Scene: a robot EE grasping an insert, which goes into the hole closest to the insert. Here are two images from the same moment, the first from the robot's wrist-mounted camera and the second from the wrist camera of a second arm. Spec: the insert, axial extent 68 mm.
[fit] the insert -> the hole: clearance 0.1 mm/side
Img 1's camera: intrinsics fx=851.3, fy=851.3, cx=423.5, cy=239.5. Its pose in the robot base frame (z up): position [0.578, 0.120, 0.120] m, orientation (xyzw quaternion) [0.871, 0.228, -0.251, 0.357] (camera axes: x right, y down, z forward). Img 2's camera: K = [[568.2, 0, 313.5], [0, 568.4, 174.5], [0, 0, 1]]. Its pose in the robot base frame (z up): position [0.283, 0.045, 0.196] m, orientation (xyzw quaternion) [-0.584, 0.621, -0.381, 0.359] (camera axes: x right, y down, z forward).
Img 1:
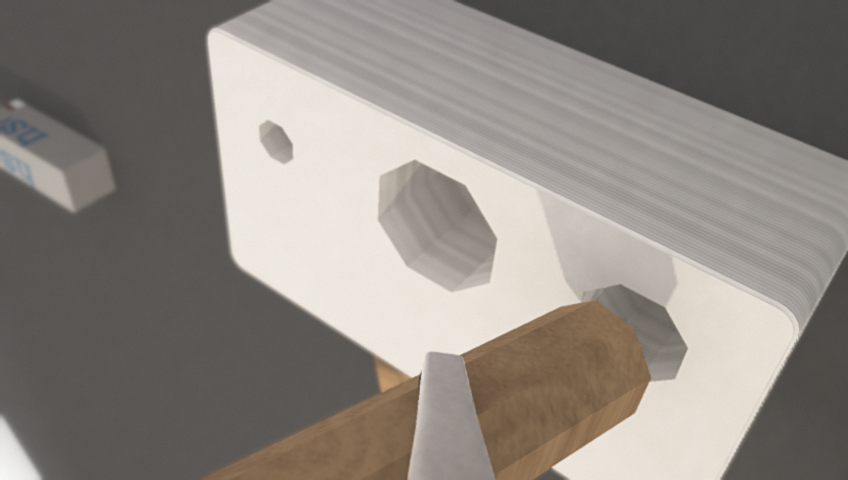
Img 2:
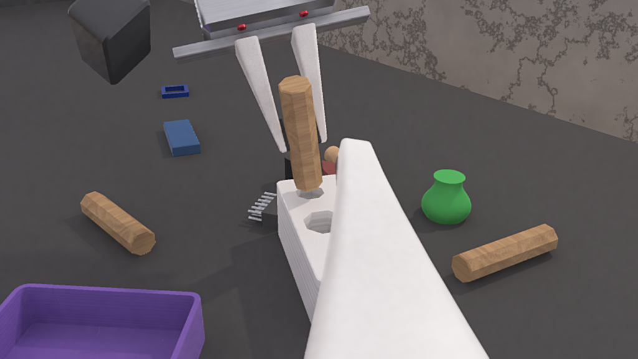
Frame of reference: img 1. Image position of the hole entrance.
(628, 335)

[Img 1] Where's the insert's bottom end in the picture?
(600, 356)

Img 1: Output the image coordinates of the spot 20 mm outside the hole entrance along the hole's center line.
(556, 427)

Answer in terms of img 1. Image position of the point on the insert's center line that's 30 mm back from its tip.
(433, 450)

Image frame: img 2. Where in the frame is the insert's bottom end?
(308, 182)

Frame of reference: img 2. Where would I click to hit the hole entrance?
(309, 192)

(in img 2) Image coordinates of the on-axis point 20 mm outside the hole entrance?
(309, 161)

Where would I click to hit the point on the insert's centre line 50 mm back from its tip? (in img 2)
(298, 112)

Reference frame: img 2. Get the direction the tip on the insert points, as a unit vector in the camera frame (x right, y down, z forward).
[0.10, 0.74, 0.67]

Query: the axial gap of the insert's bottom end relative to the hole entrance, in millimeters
7.1 mm

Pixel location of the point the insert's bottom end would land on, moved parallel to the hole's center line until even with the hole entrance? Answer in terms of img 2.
(308, 193)

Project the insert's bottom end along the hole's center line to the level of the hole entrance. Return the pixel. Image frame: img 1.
(624, 326)

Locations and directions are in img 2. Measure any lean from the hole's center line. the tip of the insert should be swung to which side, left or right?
left

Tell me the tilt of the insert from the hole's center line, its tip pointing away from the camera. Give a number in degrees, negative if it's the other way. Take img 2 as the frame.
15

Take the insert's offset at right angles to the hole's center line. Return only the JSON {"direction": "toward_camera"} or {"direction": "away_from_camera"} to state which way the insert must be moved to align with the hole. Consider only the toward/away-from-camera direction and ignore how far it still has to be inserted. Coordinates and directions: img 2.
{"direction": "away_from_camera"}

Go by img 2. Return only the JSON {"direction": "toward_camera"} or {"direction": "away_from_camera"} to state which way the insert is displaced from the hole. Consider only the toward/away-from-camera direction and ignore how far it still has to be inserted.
{"direction": "toward_camera"}

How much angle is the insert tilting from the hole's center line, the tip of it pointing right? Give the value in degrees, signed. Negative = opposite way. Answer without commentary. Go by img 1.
15

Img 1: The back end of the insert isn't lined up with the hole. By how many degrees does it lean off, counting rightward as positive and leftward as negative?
-15°

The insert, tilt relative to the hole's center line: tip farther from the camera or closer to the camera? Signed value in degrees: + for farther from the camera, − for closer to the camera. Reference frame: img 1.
6

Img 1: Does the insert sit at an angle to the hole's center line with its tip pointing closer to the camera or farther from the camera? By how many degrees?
farther, 6 deg
